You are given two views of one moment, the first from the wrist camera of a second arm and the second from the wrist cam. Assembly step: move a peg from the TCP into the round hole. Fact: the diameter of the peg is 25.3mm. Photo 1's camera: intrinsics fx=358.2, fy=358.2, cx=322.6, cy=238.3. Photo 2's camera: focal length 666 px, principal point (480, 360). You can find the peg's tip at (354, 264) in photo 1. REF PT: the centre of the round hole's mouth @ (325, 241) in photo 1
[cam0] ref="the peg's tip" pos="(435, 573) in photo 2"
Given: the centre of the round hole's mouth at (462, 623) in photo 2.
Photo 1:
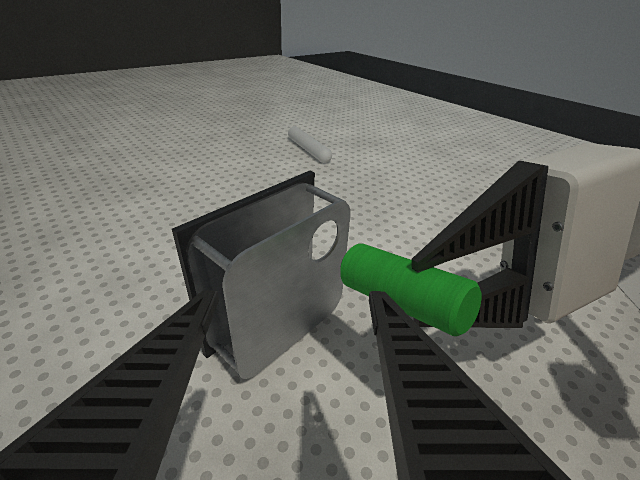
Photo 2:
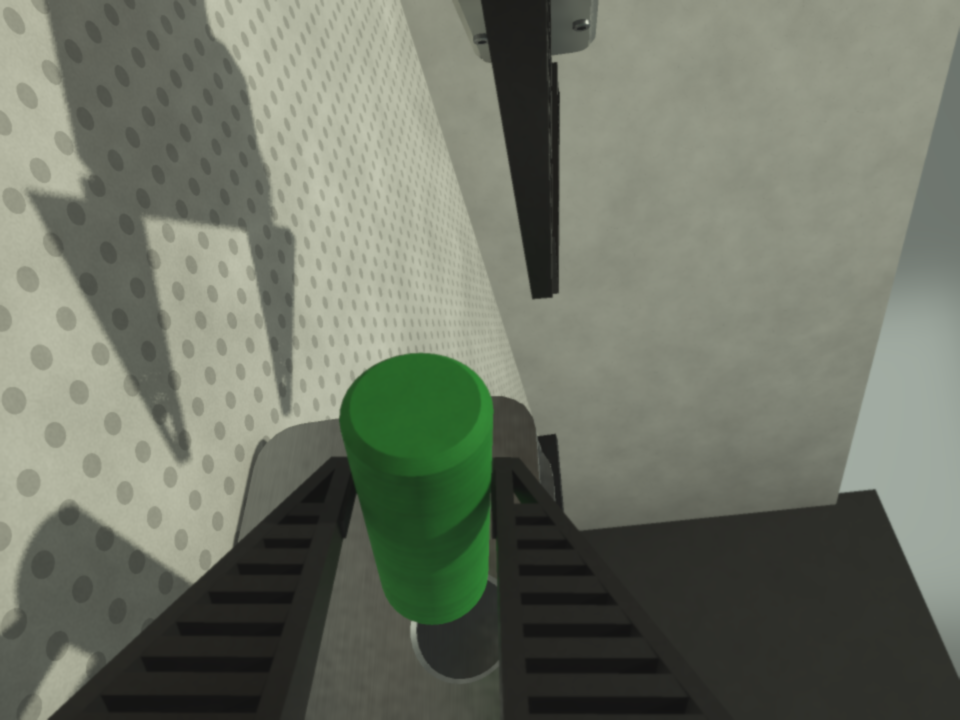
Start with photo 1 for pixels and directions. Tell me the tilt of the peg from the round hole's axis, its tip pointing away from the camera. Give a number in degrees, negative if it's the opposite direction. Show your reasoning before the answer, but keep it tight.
If it were straight, the peg would be seen about 65° from end-on
It's seen about 51° from end-on
Its tail end leans 65 - 51 = 14° toward the camera, so its tip points away from the camera
So: 14
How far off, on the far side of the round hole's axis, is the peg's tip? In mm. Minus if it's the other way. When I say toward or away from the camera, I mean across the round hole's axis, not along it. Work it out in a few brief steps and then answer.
Photo 1: tip at (354, 264), round hole at (325, 241)
Photo 2: tip at (435, 573), round hole at (462, 623)
Let g be the gap along the axis, d the offset away from photo 1's camera, and s the offset downward in photo 1
s ≈ 3.1 mm
In photo 1 it looks 20.3 mm out along the axis: 0.86 g + 0.52 d = 20.3
In photo 2 it looks -3.8 mm across the axis (down is positive): 1.0 d - 0.01 s = -3.8
Solving: g = 25.9 mm, d = -3.8 mm
So: -3.8
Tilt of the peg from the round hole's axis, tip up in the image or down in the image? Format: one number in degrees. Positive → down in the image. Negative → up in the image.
7
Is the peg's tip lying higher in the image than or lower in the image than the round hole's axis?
Lower
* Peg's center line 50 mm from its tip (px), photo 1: (434, 296)
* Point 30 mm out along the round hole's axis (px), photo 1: (365, 264)
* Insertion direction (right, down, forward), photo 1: [-0.74, -0.42, 0.53]
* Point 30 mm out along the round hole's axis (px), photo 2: (427, 589)
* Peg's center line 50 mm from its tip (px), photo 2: (422, 458)
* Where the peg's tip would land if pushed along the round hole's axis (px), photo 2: (464, 604)
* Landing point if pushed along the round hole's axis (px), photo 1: (319, 244)
